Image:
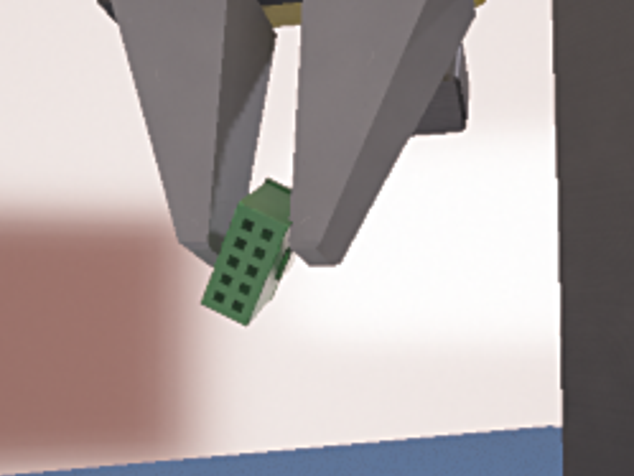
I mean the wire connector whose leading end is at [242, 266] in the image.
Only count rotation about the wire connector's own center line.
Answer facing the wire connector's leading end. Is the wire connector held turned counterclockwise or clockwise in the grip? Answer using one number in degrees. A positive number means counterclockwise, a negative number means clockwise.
-28
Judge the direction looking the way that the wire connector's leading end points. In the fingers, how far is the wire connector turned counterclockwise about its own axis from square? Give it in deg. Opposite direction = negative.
+28
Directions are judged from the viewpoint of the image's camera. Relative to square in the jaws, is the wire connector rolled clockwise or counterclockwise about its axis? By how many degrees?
clockwise, 28°
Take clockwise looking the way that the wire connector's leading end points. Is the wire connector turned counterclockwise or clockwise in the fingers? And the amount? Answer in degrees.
counterclockwise, 28°
